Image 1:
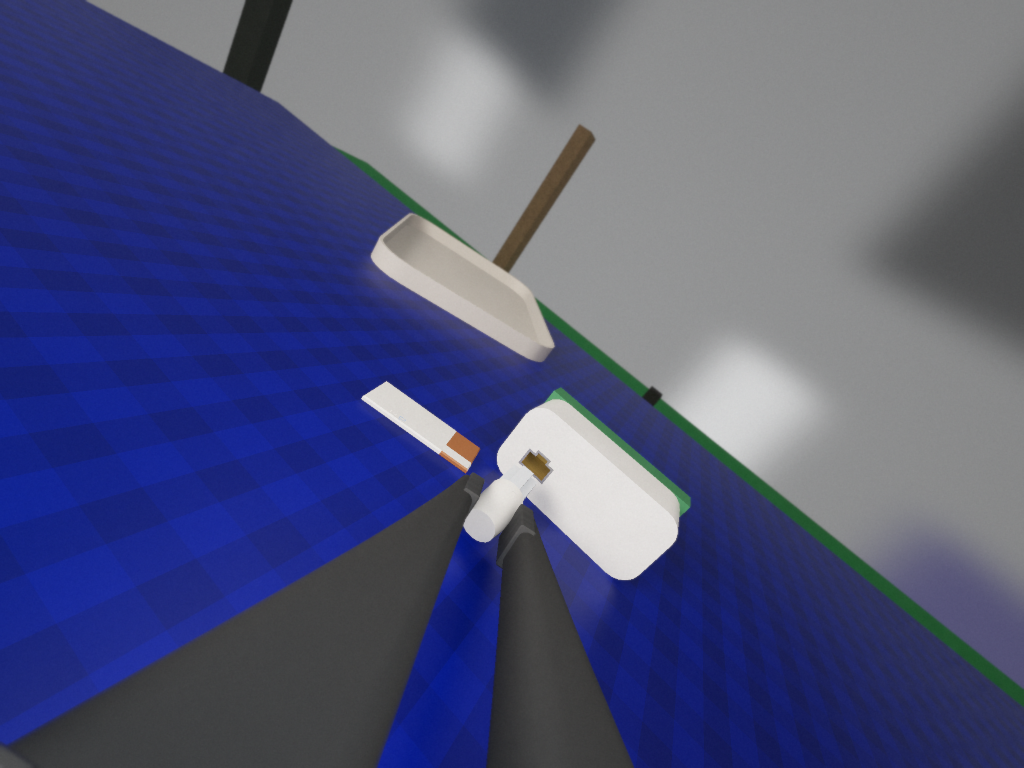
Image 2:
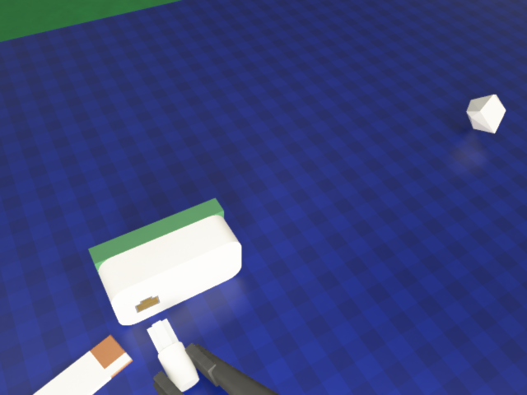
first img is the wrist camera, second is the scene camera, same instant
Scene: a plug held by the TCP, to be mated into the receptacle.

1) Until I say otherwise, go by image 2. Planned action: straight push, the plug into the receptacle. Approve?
Not yet. Swing the plug's back end 2 degrees left and 5 degrees to the near side, pivoting on its leading end. Turn it 3 degrees clockwise, as seen from its back end. Shift the plug 0.9 mm to the near side. Then guide it straight in.
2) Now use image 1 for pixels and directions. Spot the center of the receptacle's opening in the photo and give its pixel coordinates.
x=535, y=466
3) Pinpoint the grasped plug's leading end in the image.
x=522, y=478
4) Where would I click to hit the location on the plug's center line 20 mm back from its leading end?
x=500, y=501
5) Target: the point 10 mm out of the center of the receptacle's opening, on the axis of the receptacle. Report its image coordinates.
x=527, y=473
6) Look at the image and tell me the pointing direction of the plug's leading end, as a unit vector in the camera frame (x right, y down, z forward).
[0.41, -0.22, 0.88]
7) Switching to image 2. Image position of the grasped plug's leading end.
x=157, y=325
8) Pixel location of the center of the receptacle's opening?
x=147, y=304
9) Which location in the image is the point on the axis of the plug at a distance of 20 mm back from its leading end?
x=173, y=357
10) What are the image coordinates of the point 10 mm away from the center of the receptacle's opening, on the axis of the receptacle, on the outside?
x=154, y=318
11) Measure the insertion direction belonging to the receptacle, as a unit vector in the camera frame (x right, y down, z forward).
[-0.51, -0.67, 0.55]
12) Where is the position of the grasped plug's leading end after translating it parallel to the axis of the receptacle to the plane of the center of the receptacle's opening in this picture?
x=147, y=304
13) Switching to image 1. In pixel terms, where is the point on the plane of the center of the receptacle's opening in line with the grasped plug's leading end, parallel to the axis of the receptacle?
x=534, y=467
